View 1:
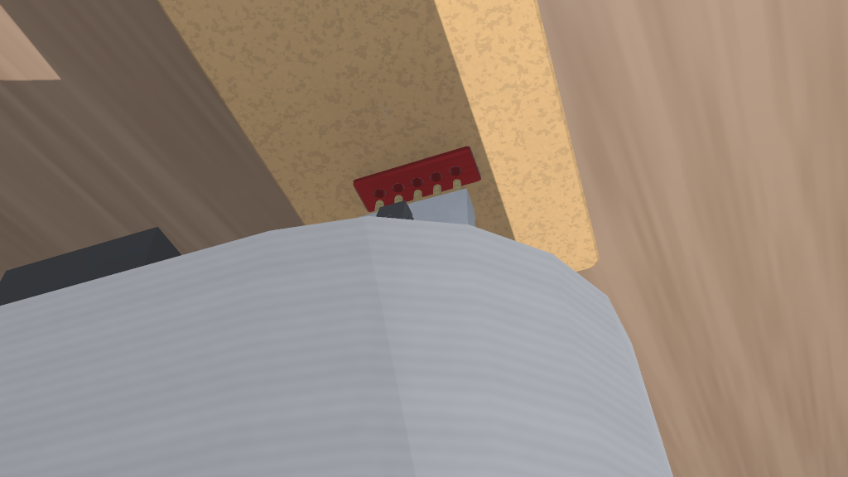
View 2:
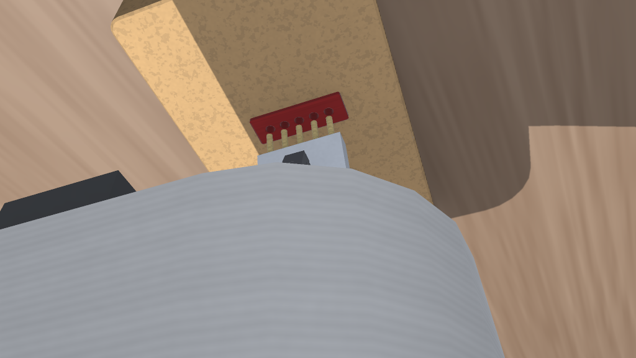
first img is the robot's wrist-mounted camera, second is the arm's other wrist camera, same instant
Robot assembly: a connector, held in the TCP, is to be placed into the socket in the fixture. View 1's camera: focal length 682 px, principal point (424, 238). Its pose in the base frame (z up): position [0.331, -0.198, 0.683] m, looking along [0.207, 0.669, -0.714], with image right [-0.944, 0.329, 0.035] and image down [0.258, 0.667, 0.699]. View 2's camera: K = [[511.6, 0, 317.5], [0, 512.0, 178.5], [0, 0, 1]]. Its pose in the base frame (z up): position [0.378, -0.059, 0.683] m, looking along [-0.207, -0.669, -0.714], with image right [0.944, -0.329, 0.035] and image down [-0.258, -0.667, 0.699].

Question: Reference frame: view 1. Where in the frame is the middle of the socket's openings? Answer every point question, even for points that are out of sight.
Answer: (417, 183)

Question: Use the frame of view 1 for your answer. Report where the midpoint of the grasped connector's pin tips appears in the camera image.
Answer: (418, 193)

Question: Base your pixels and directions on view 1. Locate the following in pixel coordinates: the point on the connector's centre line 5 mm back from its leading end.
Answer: (416, 208)

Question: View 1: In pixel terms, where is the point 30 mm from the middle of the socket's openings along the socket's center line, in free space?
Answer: (422, 318)

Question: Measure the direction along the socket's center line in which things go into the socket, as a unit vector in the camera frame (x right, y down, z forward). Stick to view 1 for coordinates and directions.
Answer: [-0.03, -0.70, 0.71]

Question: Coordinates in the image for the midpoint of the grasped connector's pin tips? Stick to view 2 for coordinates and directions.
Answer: (298, 126)

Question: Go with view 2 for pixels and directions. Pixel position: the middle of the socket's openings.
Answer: (299, 121)

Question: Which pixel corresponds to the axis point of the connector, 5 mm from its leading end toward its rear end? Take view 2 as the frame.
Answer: (300, 144)

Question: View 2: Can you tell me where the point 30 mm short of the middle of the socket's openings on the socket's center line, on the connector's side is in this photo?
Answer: (300, 222)

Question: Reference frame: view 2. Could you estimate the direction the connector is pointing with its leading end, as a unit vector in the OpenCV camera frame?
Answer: [-0.10, -0.81, 0.58]

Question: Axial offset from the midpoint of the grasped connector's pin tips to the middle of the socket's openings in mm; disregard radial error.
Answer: 2.3 mm

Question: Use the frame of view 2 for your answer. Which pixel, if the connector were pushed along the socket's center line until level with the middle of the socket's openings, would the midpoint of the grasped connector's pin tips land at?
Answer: (298, 120)

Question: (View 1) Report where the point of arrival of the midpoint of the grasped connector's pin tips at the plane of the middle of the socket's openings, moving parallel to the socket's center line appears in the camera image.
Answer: (417, 184)

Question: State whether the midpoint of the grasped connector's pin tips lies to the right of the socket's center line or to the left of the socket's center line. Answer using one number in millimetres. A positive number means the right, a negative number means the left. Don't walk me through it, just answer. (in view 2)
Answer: -0.1

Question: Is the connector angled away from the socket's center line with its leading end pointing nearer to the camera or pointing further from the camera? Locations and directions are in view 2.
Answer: nearer

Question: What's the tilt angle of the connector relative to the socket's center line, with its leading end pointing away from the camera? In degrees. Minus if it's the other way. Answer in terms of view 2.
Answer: -10

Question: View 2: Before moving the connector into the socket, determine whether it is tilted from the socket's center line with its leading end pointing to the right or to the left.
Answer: left

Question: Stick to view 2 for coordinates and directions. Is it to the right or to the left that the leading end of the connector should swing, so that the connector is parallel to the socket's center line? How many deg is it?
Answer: 4° right

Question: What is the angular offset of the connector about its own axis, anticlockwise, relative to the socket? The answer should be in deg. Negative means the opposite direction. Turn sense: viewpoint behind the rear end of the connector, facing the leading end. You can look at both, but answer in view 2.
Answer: -1

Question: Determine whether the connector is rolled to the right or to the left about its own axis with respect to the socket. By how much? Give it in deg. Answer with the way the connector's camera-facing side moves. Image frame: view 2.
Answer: 1° right
